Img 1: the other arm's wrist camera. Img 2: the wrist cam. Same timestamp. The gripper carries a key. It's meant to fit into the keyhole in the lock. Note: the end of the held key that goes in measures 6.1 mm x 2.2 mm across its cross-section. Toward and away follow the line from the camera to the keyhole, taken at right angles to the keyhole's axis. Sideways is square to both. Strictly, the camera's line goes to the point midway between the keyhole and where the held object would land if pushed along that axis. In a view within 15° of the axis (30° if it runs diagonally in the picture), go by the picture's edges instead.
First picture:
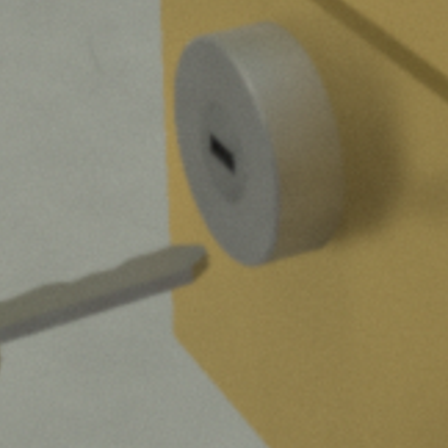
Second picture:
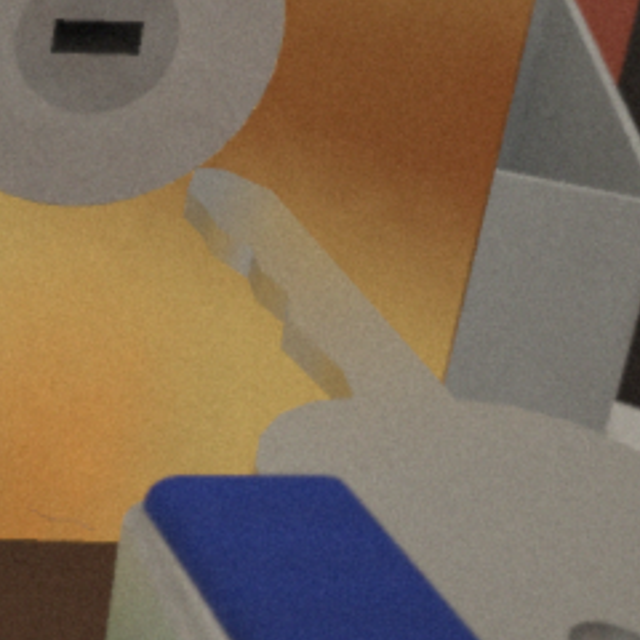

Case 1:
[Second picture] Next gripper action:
Swing the key's tail end 4° up in the image, pivoting on its tip. Shift the key 2 mm up in the image and 11 mm closer to the camera. Then slide it straight in.
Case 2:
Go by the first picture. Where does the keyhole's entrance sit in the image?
(222, 153)
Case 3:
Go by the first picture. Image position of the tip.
(205, 255)
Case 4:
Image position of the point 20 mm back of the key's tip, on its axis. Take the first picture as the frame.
(42, 306)
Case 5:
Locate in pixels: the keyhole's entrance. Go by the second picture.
(97, 37)
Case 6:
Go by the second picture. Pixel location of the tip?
(206, 181)
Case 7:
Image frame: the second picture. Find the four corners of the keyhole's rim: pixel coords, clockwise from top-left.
(55, 18), (144, 21), (138, 55), (50, 52)
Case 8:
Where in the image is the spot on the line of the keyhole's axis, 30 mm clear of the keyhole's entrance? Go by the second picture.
(309, 227)
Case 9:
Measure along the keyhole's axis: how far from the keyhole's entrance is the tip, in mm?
6 mm
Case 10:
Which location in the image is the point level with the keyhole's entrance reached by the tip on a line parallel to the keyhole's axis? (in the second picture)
(172, 148)
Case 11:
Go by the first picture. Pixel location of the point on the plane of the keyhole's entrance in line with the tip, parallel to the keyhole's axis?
(249, 243)
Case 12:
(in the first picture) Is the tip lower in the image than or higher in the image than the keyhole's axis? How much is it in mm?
Lower, 11 mm
